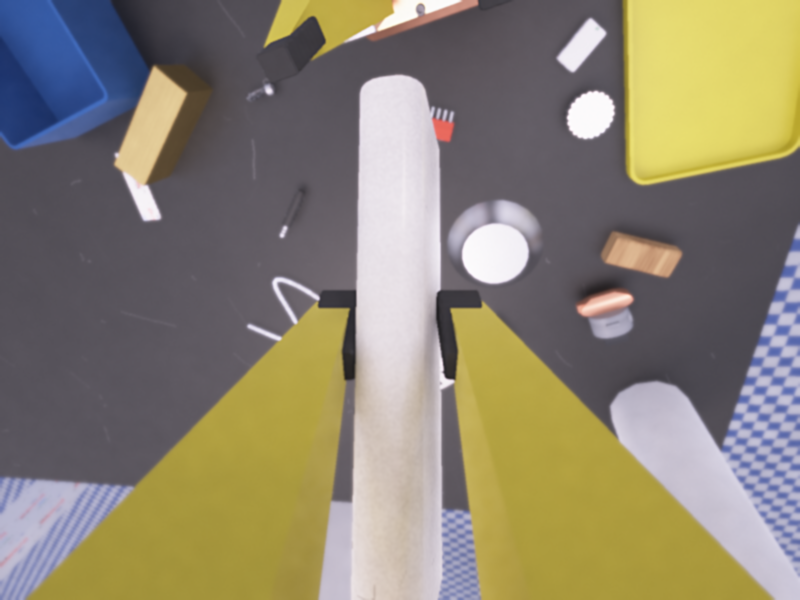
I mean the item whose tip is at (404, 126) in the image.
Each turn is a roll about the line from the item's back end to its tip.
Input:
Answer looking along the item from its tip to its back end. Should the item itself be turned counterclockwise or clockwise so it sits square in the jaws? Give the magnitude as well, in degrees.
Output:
Counterclockwise, 12 degrees
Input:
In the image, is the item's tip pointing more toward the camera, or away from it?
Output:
Away
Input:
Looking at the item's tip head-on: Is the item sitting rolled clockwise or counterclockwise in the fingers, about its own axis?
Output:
Clockwise
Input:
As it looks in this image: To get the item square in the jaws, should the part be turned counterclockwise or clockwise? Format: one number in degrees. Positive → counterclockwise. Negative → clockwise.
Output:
-12
